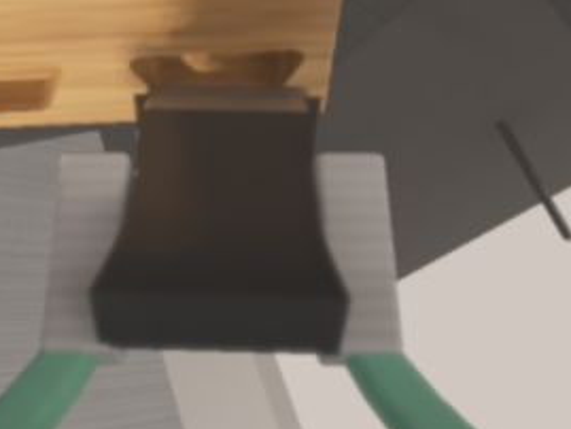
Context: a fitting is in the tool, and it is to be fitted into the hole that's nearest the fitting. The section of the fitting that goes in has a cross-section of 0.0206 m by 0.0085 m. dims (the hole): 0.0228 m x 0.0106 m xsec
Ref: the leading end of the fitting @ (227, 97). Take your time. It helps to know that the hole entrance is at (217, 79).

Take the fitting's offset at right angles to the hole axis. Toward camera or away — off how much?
2 mm away from the camera.

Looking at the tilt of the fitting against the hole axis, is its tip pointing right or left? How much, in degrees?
right, 2.5°

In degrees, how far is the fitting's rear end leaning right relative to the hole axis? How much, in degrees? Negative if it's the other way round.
-2.5

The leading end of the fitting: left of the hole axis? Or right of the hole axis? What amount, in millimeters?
right, 1 mm

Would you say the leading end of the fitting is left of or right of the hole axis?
right

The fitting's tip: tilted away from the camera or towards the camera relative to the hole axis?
away

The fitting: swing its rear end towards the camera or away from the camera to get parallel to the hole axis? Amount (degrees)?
away, 19.4°
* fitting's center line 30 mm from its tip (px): (221, 262)
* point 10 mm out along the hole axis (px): (219, 141)
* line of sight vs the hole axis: 51.1°
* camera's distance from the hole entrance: 9.1 cm
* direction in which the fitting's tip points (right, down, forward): [0.04, -0.67, 0.74]
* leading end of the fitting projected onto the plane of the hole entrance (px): (227, 86)
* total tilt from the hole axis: 19.5°
